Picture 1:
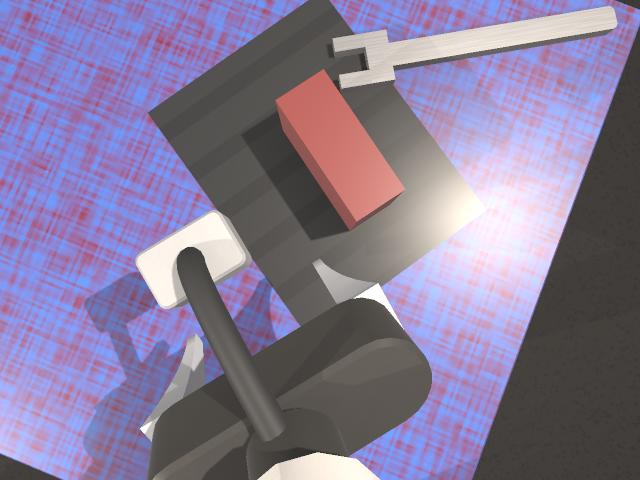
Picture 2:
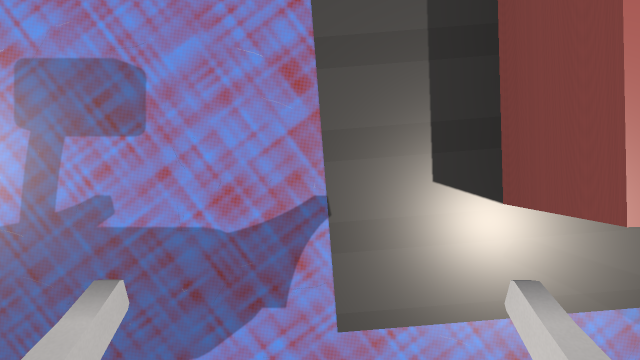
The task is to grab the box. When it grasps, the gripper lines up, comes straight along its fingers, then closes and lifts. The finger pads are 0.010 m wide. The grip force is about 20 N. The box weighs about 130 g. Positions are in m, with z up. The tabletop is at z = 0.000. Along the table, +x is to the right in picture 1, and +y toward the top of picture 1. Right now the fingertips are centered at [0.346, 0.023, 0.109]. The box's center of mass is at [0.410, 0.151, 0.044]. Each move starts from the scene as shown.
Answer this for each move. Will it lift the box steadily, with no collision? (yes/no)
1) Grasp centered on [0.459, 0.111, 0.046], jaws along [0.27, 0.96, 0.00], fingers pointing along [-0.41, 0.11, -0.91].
no
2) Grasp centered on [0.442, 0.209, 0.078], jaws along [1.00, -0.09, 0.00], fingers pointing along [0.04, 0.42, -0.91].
no
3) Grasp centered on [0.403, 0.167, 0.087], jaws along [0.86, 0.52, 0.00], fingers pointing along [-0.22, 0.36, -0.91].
yes
